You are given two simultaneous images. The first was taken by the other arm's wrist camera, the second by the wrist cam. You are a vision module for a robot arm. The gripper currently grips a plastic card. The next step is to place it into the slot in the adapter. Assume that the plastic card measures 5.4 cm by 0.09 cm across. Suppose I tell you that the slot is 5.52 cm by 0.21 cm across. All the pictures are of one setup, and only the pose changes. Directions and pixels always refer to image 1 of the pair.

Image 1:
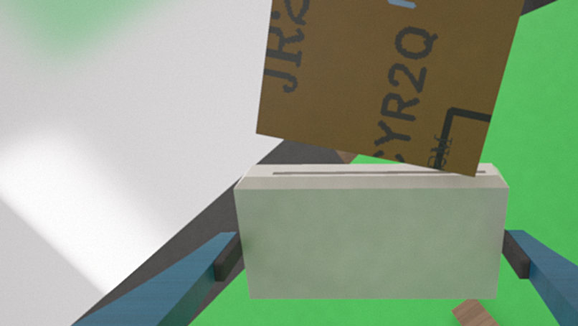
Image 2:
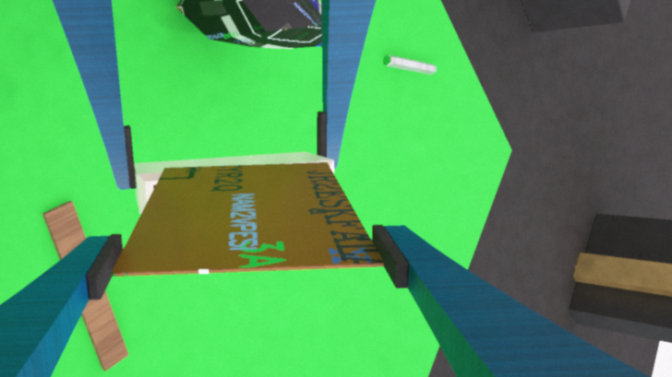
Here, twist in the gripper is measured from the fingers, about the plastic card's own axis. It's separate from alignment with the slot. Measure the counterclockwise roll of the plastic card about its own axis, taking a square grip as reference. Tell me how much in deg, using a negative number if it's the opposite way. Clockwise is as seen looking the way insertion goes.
0.0
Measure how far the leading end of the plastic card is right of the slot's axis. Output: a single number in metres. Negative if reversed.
-0.0030
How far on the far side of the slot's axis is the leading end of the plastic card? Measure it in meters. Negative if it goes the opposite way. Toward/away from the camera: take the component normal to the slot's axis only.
-0.0058
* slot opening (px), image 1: (378, 172)
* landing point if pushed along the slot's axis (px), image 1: (366, 181)

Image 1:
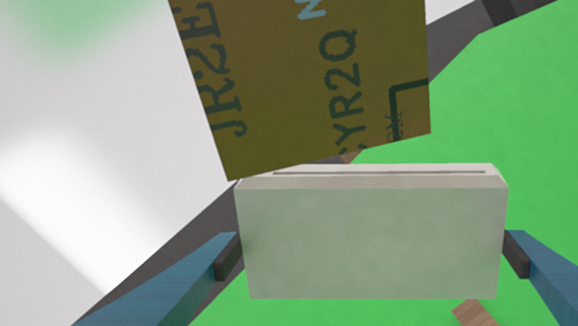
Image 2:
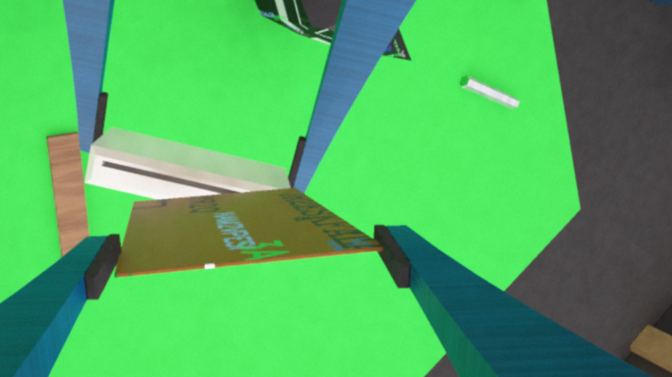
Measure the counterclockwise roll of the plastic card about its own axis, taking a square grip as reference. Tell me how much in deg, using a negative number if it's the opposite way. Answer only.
1.6
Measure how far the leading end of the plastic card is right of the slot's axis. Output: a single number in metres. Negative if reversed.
-0.0117
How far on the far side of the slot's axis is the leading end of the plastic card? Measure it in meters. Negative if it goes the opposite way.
0.0015
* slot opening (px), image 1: (378, 172)
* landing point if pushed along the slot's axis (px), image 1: (333, 171)

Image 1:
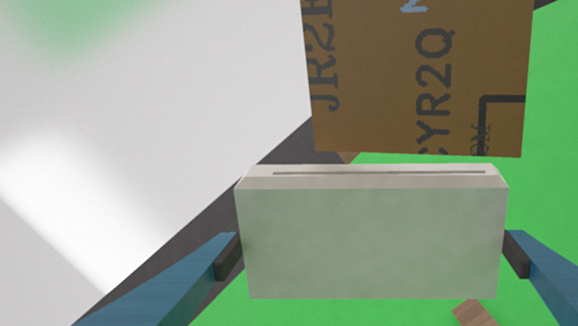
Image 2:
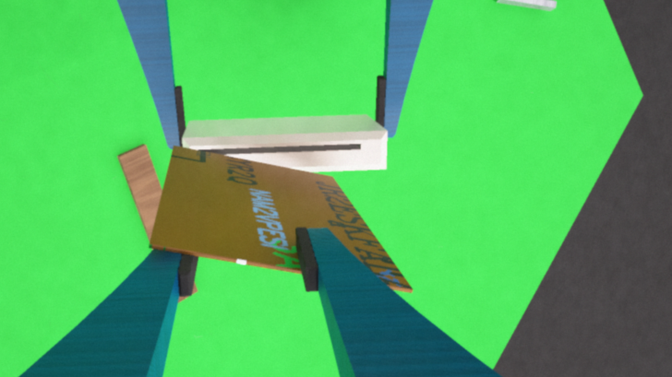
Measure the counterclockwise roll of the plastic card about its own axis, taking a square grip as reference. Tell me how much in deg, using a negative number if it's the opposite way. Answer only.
-14.1
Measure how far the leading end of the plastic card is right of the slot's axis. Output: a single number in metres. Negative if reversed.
0.0087
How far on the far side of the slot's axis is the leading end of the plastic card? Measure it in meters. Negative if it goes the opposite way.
0.0033
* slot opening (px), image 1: (378, 172)
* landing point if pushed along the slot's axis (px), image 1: (412, 168)
